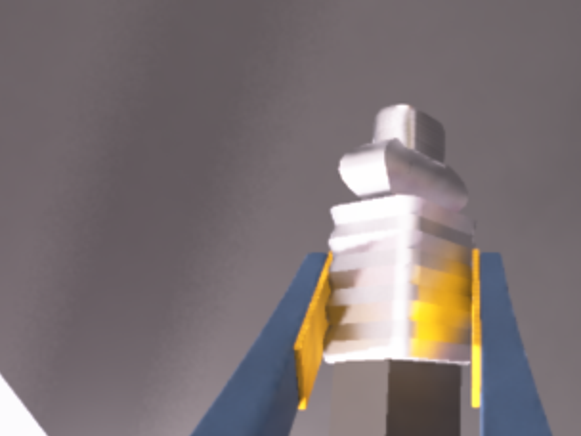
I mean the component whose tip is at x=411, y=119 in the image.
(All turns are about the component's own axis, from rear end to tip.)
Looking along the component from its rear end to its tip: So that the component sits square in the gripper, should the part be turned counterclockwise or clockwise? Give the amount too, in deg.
31 deg clockwise

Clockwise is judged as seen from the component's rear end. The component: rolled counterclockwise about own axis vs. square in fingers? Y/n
yes

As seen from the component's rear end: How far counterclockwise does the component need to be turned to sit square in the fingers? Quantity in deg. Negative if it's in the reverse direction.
-31
